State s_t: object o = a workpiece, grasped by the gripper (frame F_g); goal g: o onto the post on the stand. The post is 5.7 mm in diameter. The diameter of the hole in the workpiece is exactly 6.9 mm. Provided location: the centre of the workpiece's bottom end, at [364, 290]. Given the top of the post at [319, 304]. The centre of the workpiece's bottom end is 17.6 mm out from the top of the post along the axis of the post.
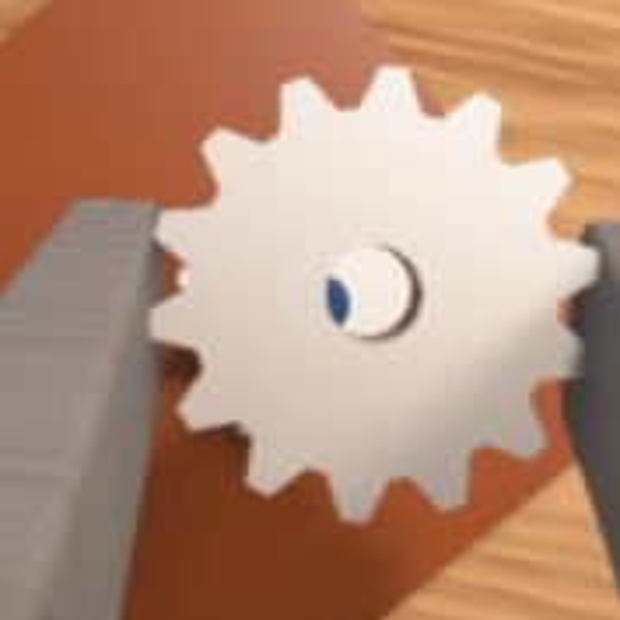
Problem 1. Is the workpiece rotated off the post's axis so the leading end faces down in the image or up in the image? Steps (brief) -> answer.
Leading end at [364, 290]
10 mm back along its center line: [373, 293]
If it were straight, that would be at [373, 284]
The difference has a component of 9.0 px down in the image
At about 14.28 px/mm, that's 9.0 / 14.28 = 0.6 mm
Its back end leans asin(0.6 / 10) = 3° that way, so its leading end points up in the image
Answer: Up
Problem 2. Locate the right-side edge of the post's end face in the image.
[344, 304]
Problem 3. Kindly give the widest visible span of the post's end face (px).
49 px
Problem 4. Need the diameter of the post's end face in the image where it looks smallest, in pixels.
49 px
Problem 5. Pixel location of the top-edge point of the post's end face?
[319, 279]
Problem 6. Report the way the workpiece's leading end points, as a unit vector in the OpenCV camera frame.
[0.00, 0.01, 1.00]
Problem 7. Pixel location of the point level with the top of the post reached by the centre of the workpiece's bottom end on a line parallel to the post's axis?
[352, 297]
